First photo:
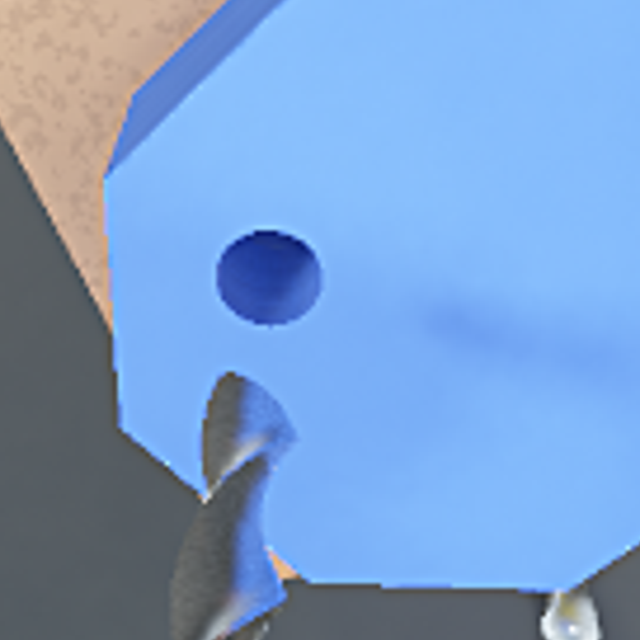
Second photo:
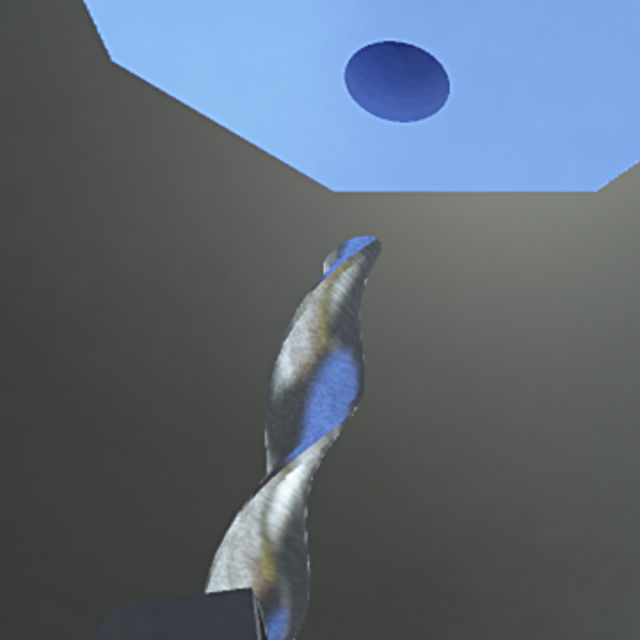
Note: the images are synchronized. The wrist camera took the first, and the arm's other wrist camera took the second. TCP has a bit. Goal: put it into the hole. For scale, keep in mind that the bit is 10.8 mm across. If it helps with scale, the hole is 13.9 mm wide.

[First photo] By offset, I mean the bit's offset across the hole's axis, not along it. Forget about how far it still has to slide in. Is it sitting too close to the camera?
No

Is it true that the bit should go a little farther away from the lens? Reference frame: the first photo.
No
